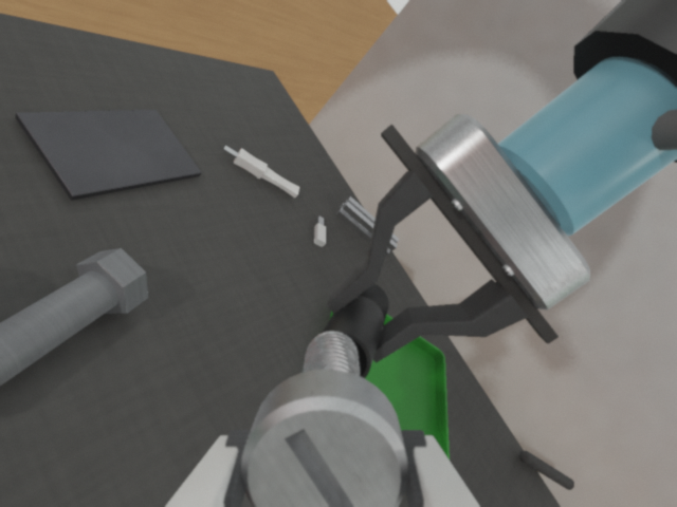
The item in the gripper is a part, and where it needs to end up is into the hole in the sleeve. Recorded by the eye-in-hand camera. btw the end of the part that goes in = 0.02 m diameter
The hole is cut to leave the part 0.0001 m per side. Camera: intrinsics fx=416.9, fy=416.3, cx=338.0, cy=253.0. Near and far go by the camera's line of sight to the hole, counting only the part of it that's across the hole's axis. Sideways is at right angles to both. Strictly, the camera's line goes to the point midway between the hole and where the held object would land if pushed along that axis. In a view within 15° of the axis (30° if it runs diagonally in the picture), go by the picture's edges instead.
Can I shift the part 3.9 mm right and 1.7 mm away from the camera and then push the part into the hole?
Not yet. Swing the part's rear end 9 deg left and 10 deg away from the camera, pivoting on its tip. Then make that move, and push it straight in.
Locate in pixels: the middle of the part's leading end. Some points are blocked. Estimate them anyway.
(332, 354)
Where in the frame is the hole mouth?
(341, 359)
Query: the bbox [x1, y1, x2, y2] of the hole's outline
[315, 335, 367, 382]
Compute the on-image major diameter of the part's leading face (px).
48
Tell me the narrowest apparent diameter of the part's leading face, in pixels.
45
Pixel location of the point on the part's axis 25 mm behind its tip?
(330, 388)
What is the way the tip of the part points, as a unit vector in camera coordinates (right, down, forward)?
[0.01, -0.18, 0.98]
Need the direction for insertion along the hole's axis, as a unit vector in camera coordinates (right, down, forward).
[0.23, -0.28, 0.93]
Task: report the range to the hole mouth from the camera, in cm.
16.4 cm
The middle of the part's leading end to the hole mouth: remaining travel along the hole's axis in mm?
2.3 mm
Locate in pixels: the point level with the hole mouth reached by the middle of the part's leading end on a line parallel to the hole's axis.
(333, 351)
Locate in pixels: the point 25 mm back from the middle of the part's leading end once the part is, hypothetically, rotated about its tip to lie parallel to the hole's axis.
(312, 394)
